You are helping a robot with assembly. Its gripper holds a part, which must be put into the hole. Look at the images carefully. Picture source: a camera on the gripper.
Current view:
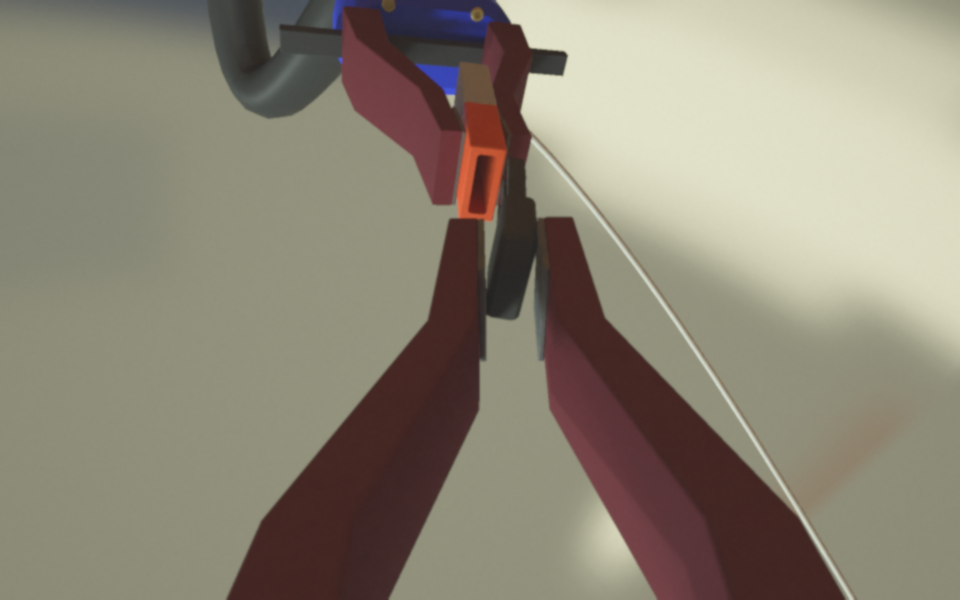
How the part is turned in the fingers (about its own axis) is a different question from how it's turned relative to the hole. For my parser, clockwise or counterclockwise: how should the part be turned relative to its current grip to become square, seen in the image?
counterclockwise
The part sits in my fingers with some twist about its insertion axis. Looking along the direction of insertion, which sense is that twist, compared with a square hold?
Clockwise
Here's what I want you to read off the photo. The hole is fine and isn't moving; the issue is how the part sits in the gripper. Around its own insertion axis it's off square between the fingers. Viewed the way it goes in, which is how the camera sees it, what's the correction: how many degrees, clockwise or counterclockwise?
11 degrees counterclockwise
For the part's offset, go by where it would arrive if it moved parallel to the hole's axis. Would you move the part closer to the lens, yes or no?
No
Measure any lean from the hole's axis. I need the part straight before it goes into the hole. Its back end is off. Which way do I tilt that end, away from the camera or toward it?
Away from the camera.
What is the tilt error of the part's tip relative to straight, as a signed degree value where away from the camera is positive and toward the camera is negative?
+6°
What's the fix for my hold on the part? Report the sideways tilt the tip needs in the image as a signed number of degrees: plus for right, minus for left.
-5°
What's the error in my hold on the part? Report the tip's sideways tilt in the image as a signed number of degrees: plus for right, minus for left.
5°
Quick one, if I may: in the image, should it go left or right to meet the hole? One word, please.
left
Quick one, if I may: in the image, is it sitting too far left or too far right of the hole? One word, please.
right
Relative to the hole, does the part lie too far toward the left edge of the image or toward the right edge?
It lies too far toward the right edge.
